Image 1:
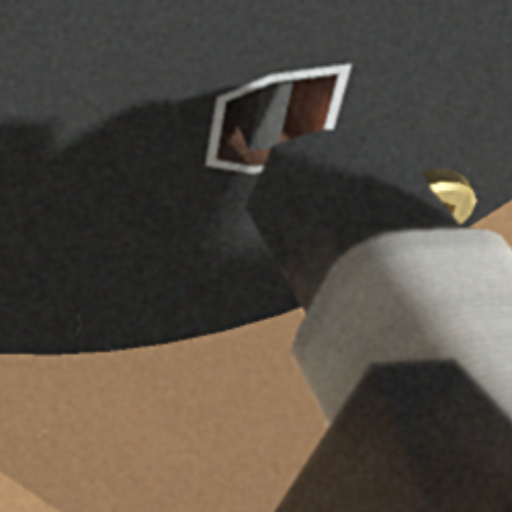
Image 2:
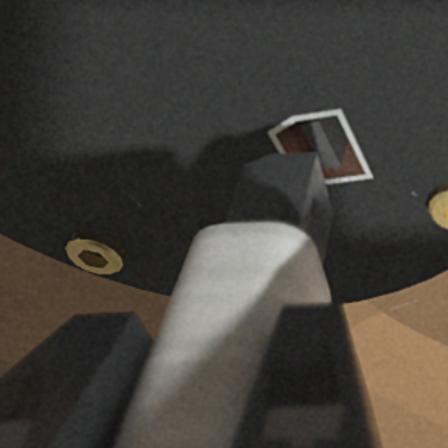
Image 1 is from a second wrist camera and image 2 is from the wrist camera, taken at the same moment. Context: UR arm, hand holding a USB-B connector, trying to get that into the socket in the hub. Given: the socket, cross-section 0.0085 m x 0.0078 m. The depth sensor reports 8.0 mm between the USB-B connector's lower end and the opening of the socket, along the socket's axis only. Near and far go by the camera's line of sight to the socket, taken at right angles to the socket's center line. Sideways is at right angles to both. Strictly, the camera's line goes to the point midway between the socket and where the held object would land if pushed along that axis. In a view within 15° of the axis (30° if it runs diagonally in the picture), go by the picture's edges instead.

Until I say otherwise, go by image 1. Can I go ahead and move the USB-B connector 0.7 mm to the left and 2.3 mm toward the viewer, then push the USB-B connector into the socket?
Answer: Not yet. That move goes the wrong way. Swing the USB-B connector's rear end 5° to the left, pivoting on its tip. Roll it 11° anticlockwise, as seen from its rear end. Move the USB-B connector 0.7 mm to the left and 2.3 mm away from the viewer. Then slide it straight in.
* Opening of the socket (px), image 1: (273, 124)
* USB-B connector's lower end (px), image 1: (308, 173)
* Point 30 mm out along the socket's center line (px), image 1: (431, 461)
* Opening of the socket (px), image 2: (319, 150)
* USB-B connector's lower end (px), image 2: (289, 183)
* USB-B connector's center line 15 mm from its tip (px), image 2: (259, 294)
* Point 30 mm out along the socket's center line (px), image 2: (242, 382)
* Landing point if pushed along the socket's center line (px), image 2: (307, 134)
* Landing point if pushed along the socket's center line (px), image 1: (273, 100)
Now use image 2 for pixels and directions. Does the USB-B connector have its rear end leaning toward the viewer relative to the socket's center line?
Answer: Yes
